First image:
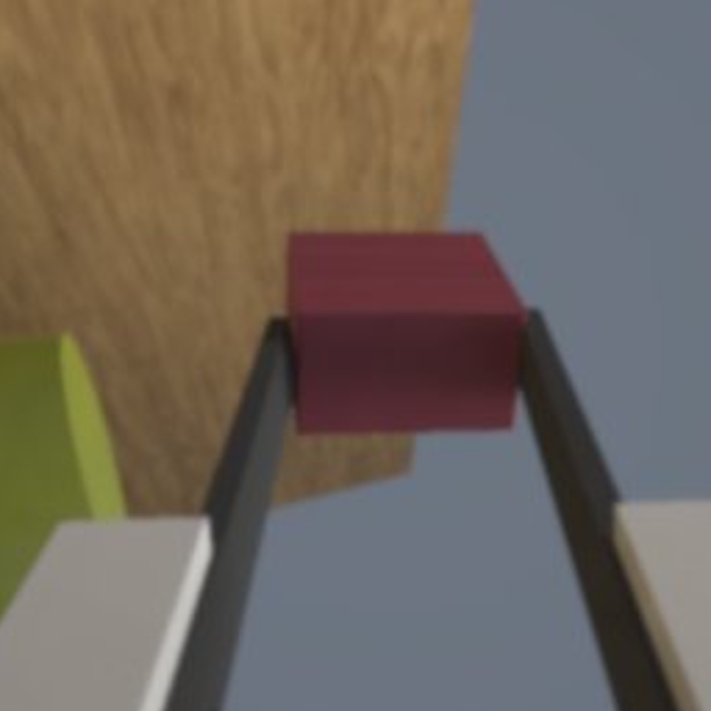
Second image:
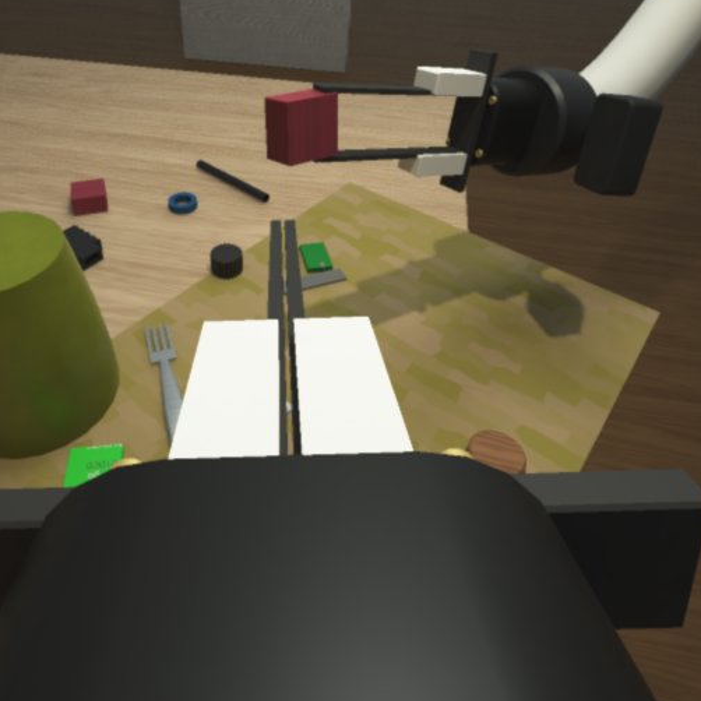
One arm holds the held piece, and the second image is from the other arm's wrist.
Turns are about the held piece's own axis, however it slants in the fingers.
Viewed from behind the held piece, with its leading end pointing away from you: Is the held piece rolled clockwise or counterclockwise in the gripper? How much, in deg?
clockwise, 5°
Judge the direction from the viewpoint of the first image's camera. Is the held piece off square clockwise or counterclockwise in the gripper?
clockwise
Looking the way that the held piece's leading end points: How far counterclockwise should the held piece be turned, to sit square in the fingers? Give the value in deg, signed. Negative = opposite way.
5
